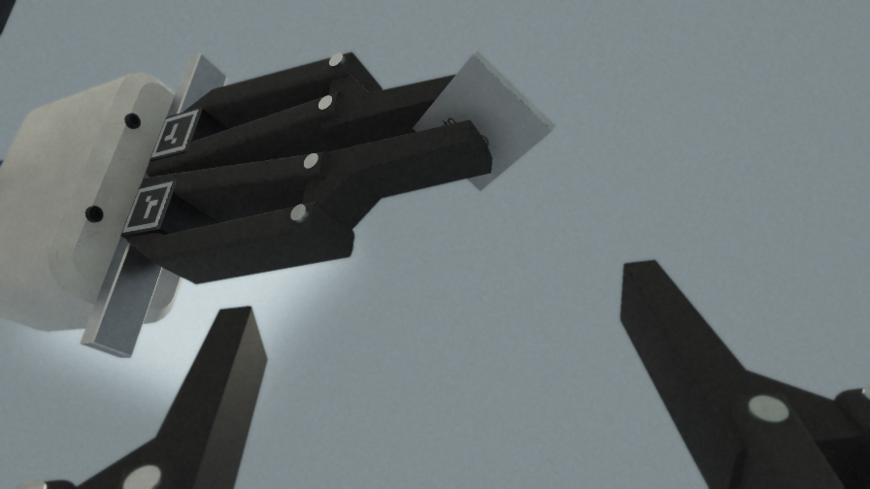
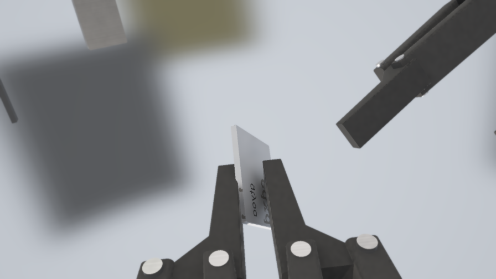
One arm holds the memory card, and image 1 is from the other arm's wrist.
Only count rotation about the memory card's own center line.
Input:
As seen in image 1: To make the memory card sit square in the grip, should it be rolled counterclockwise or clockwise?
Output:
counterclockwise
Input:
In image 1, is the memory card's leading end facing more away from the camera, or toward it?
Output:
toward
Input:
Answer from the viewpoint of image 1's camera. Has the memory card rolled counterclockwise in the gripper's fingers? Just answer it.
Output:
no
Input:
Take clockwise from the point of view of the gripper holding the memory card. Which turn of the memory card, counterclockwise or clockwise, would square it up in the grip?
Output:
clockwise
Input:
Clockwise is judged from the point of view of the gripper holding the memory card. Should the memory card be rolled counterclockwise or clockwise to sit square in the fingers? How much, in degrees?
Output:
28° clockwise
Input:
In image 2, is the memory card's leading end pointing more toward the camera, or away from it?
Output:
away
